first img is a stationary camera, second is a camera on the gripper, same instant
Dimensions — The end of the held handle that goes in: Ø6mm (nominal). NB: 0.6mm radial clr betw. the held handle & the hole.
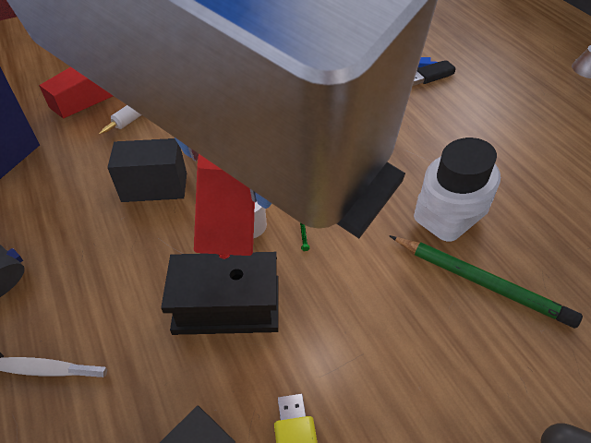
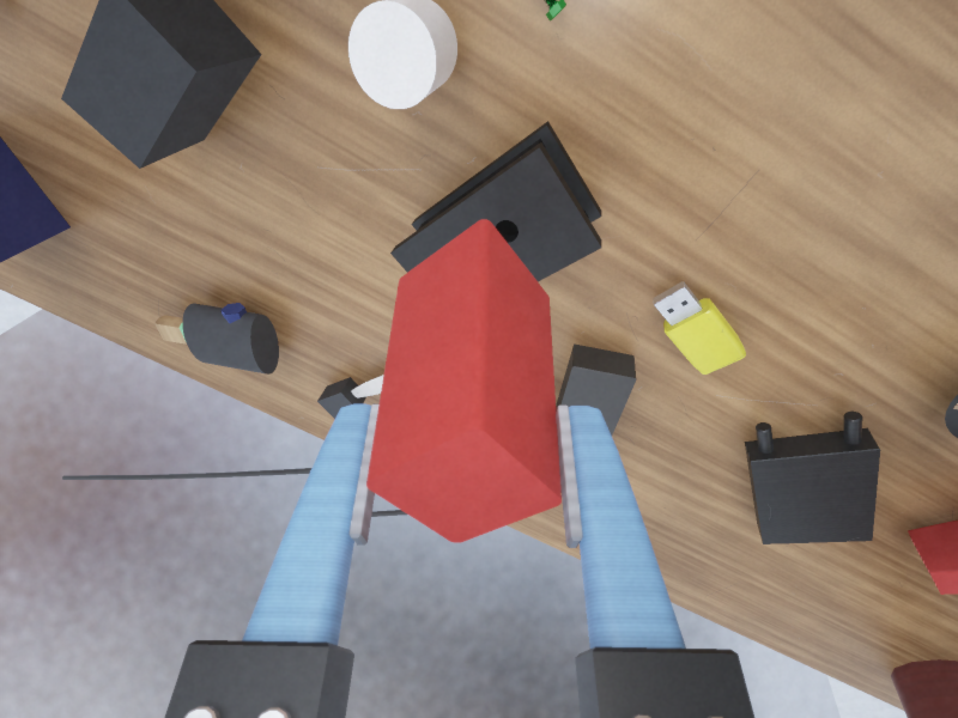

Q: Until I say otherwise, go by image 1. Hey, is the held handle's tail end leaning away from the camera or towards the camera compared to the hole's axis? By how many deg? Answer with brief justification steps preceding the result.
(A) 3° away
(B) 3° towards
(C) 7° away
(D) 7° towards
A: If it were straight, the held handle would be seen about 38° from end-on
It's seen about 31° from end-on
Its tail end leans 38 - 31 = 7° towards the camera, so its tip points away from the camera
Final answer: D
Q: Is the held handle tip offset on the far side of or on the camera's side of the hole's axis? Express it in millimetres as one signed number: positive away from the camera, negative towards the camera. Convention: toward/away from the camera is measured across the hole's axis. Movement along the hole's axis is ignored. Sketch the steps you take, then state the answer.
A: Image 1: tip at (224,254), hole at (236,274)
Image 2: tip at (476,248), hole at (506,231)
Let g be the gap along the axis, d the offset away from image 1's camera, and s the offset to the right in image 1
s ≈ -4.1 mm
In image 1 it looks 11.2 mm out along the axis: 0.58 g + 0.81 d + 0.01 s = 11.2
In image 2 it looks 7.0 mm out along the axis: 0.44 g - 0.37 d - 0.82 s = 7.0
Solving: g = 12.4 mm, d = 5.0 mm
Final answer: 5.0
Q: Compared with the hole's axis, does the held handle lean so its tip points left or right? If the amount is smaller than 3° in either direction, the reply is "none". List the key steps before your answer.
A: Tip at (224,254)
50 mm back along its center line: (226,194)
If it were straight, that would be at (210,184)
The difference has a component of 13.8 px right
At about 2.33 px/mm, that's 13.8 / 2.33 = 5.9 mm
Its tail end leans asin(5.9 / 50) = 7° that way, so its tip points left
Final answer: Left
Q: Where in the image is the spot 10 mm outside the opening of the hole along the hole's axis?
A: (234,263)
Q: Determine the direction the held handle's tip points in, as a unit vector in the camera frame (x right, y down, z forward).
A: [-0.13, 0.57, 0.81]
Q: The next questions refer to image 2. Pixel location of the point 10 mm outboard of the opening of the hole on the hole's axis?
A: (501,246)
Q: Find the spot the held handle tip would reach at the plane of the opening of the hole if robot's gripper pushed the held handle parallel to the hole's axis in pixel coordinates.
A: (485,229)
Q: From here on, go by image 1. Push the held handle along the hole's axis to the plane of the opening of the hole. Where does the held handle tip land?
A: (227,268)
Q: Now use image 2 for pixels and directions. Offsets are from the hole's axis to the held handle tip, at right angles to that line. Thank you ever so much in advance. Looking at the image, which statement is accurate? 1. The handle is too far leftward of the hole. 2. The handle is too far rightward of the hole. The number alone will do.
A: 1
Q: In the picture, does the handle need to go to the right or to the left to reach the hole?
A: It needs to go to the right.
